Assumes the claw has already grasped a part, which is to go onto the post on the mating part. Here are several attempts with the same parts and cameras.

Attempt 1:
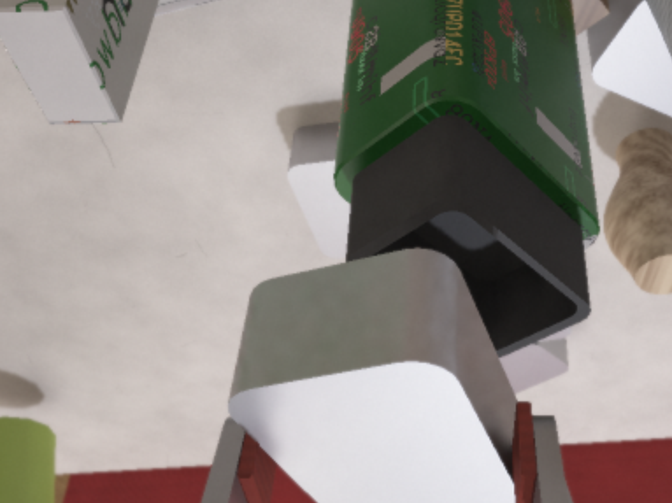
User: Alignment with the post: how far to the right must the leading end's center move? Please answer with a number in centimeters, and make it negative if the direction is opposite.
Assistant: 1.39

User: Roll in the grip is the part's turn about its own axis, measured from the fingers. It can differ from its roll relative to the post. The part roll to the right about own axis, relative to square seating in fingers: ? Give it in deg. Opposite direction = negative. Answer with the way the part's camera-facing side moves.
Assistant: -18
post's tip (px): x=473, y=289
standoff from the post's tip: 2.69 cm

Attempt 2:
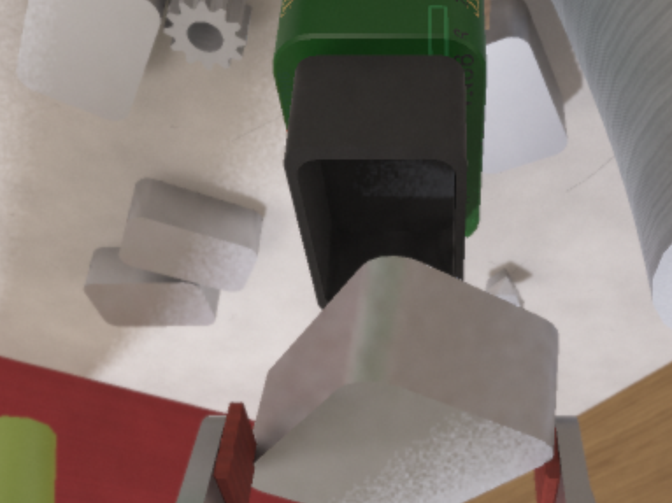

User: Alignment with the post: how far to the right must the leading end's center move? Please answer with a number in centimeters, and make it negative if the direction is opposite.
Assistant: -0.39

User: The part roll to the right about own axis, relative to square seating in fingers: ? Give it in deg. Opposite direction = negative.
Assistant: 31
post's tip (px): x=383, y=243
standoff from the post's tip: 2.53 cm

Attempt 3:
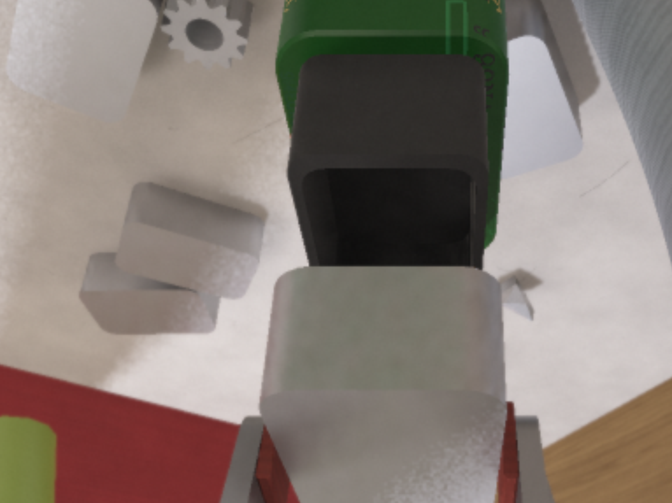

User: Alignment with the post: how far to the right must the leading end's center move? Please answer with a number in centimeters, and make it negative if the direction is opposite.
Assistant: -0.07

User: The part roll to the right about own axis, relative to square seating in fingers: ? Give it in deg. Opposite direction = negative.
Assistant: 0
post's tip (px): x=395, y=258
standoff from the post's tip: 1.52 cm

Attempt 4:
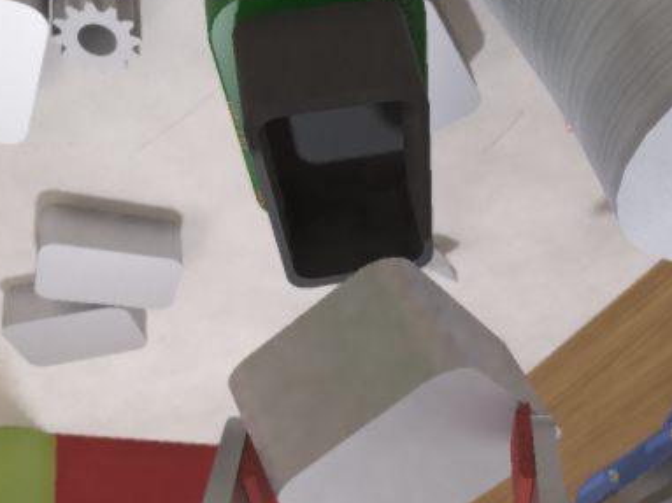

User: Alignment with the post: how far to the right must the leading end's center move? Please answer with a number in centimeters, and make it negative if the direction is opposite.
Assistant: 0.00

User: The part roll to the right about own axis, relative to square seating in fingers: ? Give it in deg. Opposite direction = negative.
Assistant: -27
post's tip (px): x=350, y=200
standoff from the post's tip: 3.24 cm

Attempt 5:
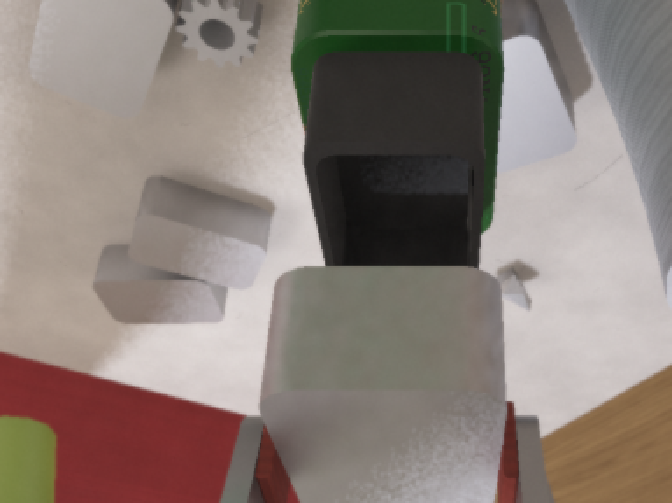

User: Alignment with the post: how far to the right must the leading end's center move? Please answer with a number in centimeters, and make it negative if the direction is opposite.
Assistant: 0.00

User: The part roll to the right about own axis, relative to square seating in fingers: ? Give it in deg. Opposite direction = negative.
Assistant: 0
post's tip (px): x=400, y=238
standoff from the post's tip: 2.63 cm

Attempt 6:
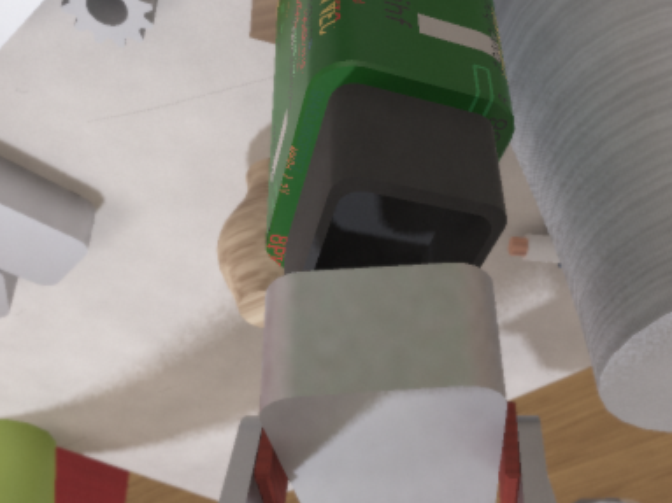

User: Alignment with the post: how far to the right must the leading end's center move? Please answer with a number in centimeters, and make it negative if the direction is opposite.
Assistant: -0.01

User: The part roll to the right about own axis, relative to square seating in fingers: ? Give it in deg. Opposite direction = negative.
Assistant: -1
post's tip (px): x=385, y=283
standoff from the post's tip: 1.66 cm

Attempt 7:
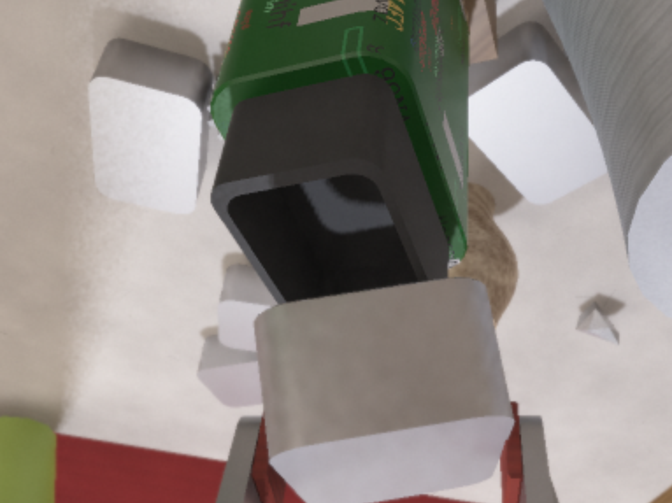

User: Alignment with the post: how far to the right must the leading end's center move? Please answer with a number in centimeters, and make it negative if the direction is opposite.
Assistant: -0.84

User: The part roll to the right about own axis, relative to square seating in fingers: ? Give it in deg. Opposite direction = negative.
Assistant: 1
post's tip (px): x=339, y=271
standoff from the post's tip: 1.96 cm

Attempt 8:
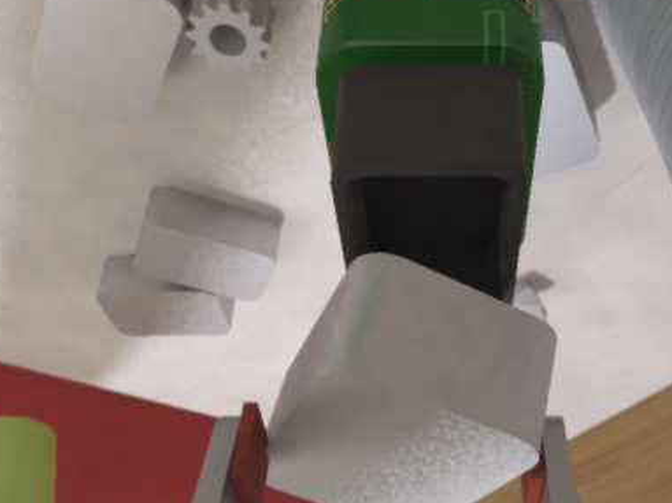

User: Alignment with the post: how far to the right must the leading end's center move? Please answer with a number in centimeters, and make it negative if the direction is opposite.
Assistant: 0.36

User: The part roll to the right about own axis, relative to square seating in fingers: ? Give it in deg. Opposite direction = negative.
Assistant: 24
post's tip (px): x=431, y=263
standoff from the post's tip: 1.61 cm
